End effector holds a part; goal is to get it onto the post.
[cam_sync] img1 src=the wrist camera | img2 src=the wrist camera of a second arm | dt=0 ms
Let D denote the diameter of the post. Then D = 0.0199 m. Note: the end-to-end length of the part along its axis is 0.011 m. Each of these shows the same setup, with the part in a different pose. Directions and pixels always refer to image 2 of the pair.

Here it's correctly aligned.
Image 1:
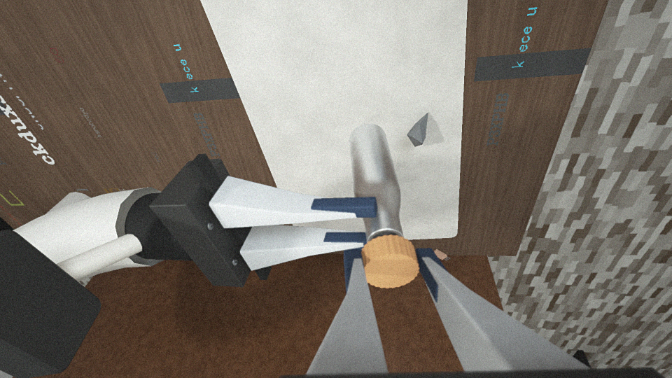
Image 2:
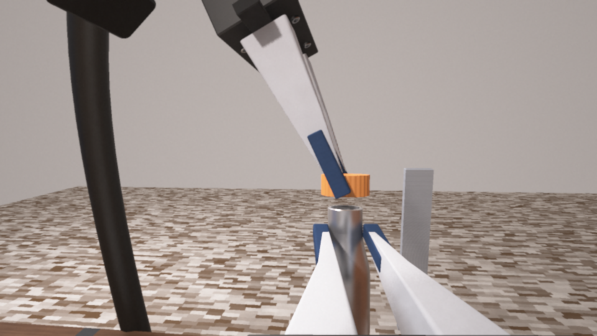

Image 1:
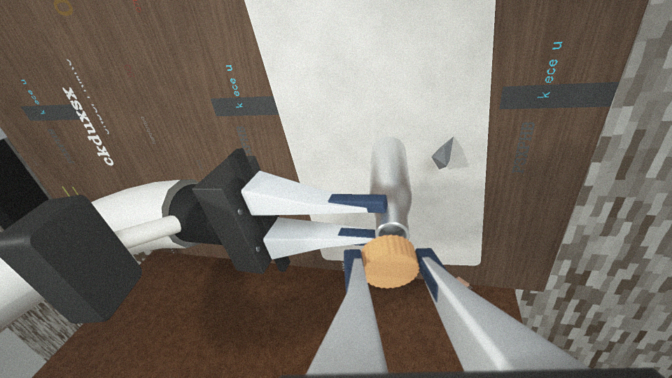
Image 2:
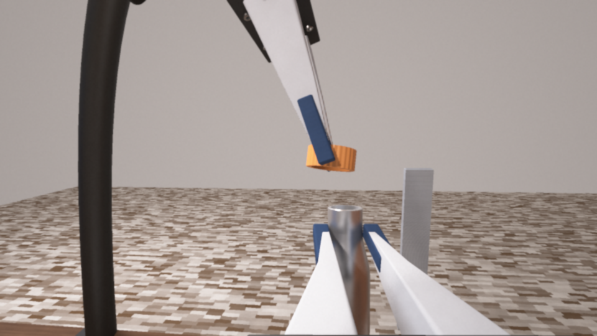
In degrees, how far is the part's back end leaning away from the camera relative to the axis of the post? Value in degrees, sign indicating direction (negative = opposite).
6.7

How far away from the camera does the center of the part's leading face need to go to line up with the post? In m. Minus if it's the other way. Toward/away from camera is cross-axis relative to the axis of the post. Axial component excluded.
0.0033

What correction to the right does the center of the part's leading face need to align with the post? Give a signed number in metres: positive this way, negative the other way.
0.0086
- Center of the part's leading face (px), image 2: (330, 168)
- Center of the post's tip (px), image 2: (345, 207)
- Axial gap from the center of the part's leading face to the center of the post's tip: 0.0223 m
